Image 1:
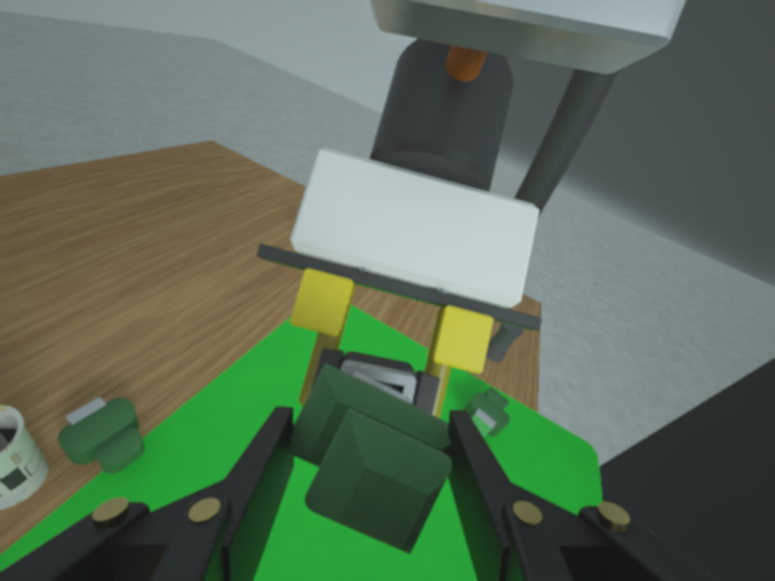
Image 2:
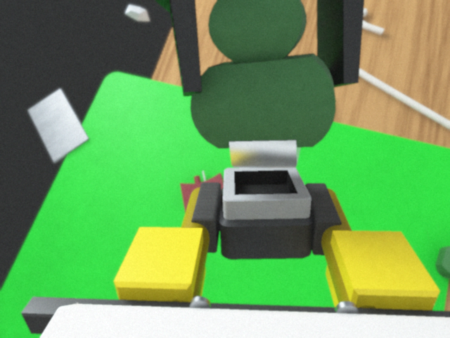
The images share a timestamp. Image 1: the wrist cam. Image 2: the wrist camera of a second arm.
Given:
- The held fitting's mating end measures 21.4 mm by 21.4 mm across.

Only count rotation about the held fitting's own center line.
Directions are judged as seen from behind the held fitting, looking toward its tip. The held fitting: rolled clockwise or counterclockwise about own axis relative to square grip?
Clockwise

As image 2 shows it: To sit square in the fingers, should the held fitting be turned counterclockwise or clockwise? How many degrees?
Counterclockwise, 25°
